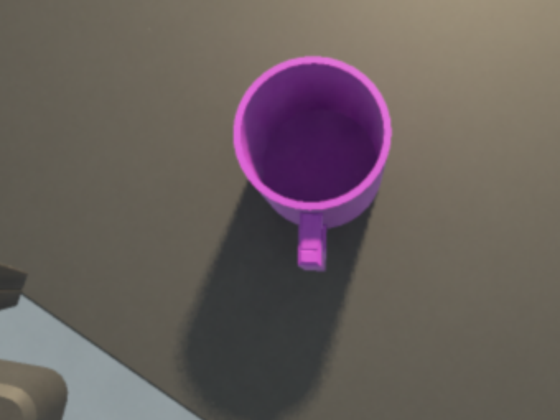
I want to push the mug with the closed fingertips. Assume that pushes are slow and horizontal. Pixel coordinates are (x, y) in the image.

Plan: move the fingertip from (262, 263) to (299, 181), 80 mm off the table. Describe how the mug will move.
It slides along with almost no turn.
